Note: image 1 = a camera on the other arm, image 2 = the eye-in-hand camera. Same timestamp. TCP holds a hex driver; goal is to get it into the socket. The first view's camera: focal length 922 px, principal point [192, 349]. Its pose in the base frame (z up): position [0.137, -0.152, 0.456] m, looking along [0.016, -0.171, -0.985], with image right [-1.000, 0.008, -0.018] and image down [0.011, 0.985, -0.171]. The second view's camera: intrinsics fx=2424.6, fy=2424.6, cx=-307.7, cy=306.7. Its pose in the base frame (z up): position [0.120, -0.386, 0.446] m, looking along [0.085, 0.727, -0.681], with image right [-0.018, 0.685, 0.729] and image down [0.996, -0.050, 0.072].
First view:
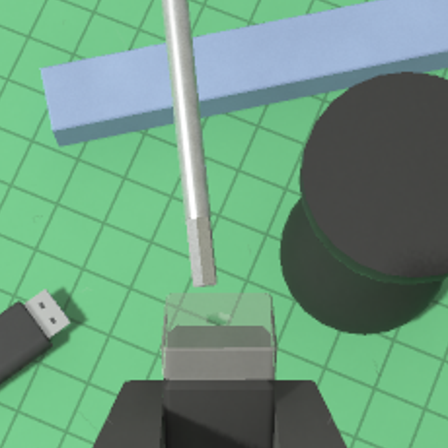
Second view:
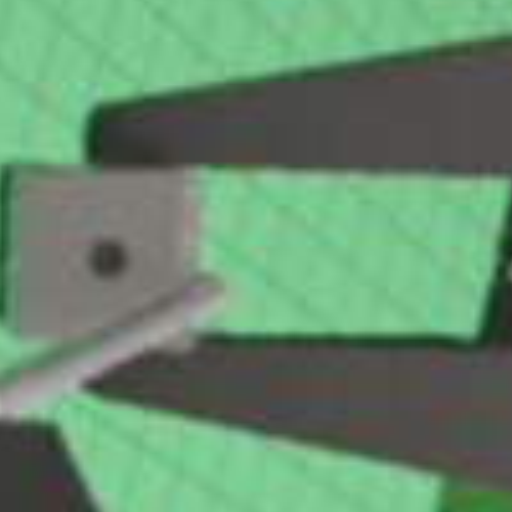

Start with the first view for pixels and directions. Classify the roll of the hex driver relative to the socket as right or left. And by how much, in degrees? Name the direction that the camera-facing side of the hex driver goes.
Unclear from this view: somewhere between 15.0° left and 16.0° right. I'd look again from closer, or from another side.
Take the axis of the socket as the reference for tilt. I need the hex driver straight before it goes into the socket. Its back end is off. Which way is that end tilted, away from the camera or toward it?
Away from the camera.
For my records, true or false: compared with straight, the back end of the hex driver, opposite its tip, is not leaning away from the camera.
False
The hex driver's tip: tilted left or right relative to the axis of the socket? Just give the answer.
Right
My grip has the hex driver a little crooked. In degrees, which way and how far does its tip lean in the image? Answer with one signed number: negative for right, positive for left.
-5.7°
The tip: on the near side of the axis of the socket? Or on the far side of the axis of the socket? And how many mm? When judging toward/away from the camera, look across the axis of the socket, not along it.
Near side, 8 mm
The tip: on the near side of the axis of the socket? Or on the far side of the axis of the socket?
Near side
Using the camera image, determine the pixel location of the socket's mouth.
[219, 318]
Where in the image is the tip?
[205, 286]
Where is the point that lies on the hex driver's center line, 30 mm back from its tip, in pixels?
[183, 80]
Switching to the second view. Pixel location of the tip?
[209, 289]
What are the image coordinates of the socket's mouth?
[107, 258]
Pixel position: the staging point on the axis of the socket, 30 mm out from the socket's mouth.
[157, 280]
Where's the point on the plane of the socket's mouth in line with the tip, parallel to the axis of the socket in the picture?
[190, 281]
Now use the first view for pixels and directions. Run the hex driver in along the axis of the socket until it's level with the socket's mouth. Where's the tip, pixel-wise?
[206, 345]
